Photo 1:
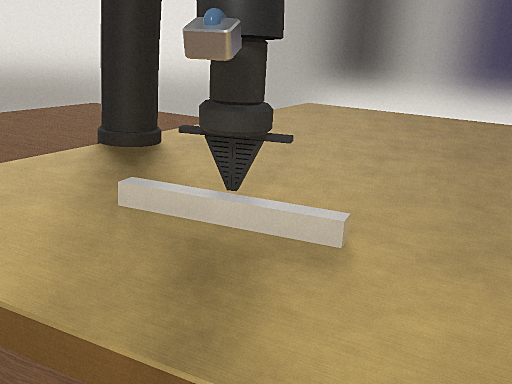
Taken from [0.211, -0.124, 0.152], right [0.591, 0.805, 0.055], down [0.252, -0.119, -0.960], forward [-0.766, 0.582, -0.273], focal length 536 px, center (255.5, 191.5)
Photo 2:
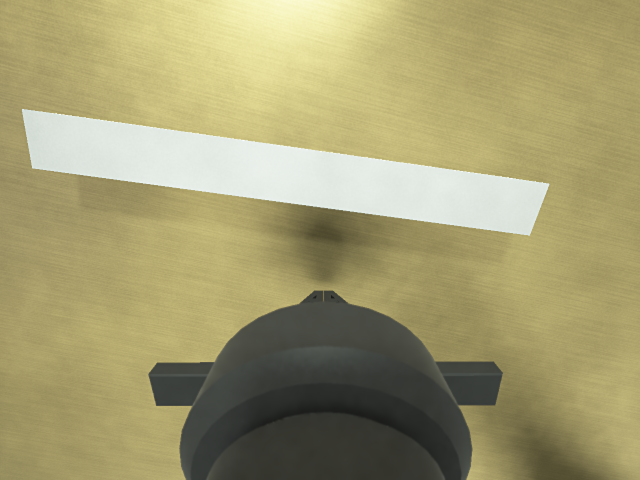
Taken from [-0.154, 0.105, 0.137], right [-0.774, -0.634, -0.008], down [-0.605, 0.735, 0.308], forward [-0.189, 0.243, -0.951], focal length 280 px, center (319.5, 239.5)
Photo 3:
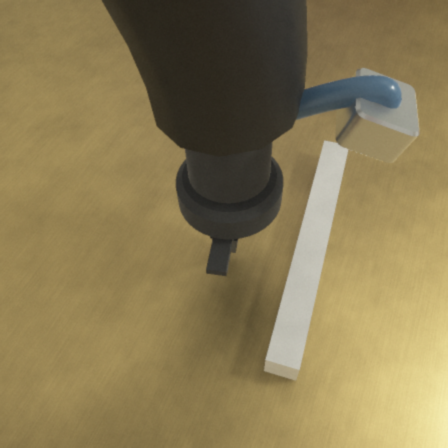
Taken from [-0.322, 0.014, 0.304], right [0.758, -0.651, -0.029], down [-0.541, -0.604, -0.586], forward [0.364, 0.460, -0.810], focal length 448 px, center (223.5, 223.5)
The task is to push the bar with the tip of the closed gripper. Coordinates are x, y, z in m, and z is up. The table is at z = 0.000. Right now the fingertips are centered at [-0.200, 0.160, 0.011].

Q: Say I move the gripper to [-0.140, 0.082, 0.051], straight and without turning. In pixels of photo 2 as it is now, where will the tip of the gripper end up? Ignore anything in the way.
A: [337, 45]

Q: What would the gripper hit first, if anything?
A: Nothing

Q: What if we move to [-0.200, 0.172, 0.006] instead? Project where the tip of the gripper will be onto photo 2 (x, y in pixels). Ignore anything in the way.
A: [309, 308]
